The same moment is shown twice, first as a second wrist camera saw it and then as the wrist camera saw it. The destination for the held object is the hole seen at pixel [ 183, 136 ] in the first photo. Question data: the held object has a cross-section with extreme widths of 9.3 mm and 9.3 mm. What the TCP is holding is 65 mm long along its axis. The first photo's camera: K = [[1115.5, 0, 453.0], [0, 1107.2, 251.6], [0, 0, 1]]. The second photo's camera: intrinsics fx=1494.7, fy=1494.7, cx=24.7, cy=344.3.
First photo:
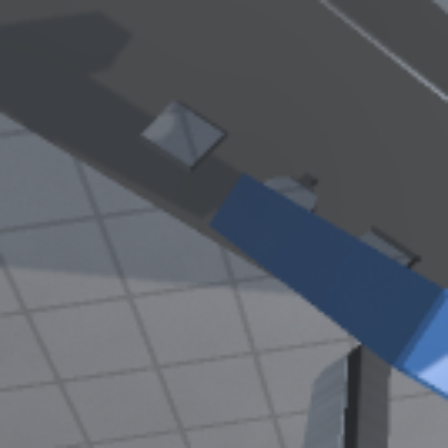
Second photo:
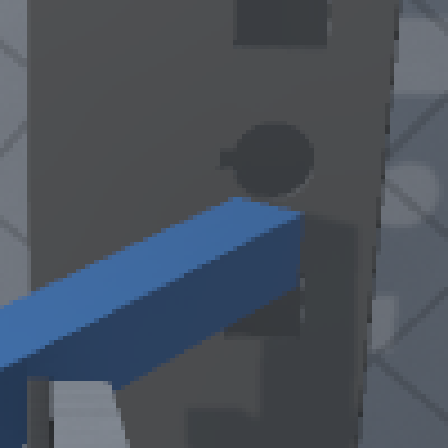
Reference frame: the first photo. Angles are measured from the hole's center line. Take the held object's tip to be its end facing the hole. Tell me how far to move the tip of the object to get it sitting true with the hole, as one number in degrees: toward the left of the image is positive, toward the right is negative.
-17°
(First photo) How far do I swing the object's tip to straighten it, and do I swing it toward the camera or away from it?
27°, toward the camera
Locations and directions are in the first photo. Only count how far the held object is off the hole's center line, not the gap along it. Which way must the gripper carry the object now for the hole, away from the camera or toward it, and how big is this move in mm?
Toward the camera, 6.8 mm.
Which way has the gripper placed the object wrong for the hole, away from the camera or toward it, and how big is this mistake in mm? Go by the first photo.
Away from the camera, 6.8 mm.
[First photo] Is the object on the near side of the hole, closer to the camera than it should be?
No
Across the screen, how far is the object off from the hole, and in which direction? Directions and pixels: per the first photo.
10.5 mm to the right
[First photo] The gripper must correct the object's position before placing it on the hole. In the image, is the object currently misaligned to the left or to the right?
To the right
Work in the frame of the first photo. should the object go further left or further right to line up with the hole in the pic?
further left
